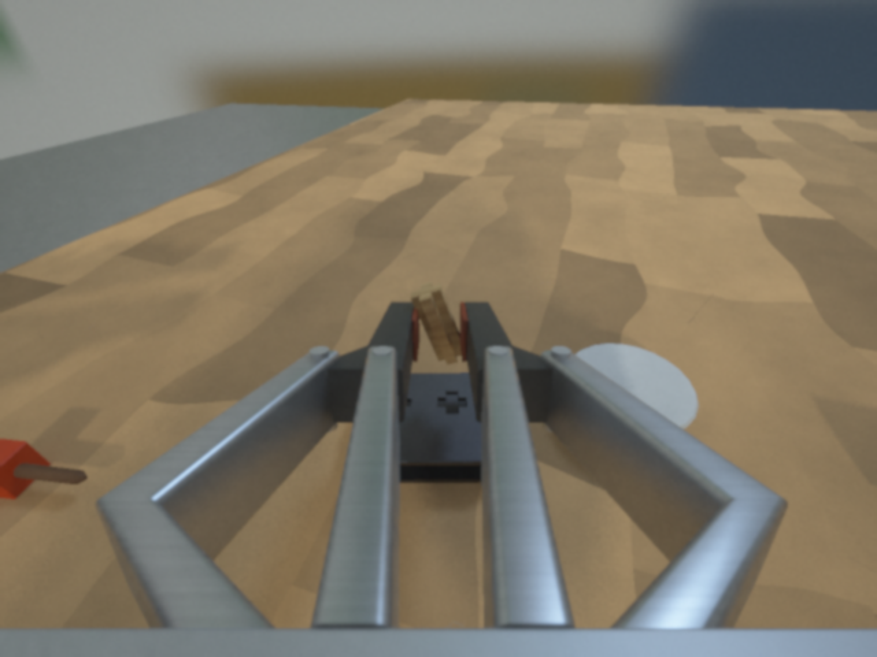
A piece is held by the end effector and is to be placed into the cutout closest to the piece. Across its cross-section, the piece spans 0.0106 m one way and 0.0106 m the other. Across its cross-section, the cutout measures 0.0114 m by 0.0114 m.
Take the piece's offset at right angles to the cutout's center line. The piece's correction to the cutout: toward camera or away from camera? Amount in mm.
Toward camera, 5 mm.
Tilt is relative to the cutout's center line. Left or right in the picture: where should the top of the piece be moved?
Right
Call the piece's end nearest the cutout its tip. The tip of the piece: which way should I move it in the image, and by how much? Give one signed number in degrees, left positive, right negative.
17°
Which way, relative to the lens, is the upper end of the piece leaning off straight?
Away from the lens
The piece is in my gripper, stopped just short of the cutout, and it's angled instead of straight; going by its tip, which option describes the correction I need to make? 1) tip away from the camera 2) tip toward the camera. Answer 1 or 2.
1
